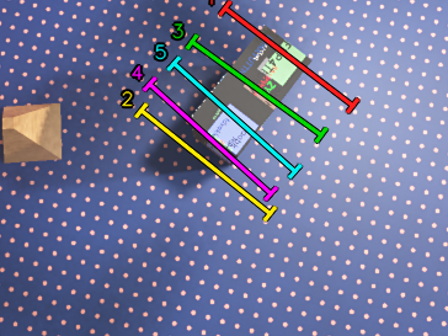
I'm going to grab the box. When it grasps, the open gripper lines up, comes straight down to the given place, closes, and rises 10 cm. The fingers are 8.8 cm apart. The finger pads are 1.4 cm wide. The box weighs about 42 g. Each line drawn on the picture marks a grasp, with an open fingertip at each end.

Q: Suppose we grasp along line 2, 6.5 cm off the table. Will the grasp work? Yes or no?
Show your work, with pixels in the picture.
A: Open fingertips: (141, 110) and (270, 213)
Way in: clear.
Between the pads: nothing. They close 0.4 cm to the side of it.
Answer: No
